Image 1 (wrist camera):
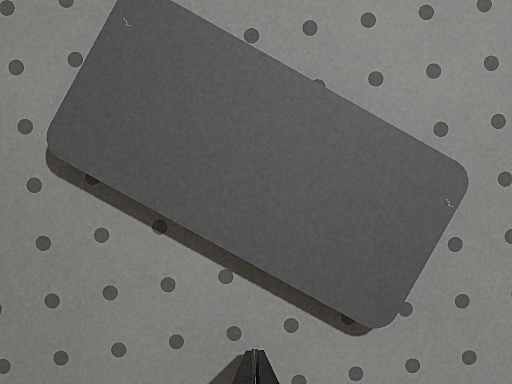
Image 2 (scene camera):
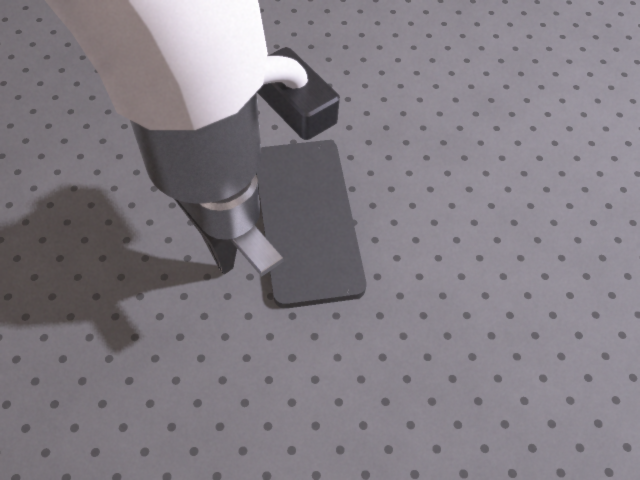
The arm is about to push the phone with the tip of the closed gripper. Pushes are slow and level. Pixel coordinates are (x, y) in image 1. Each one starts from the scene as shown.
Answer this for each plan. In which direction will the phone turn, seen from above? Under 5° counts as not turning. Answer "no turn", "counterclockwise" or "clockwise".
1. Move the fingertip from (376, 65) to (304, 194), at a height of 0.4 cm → clockwise
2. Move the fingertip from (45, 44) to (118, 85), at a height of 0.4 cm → no turn
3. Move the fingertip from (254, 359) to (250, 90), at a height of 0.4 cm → no turn
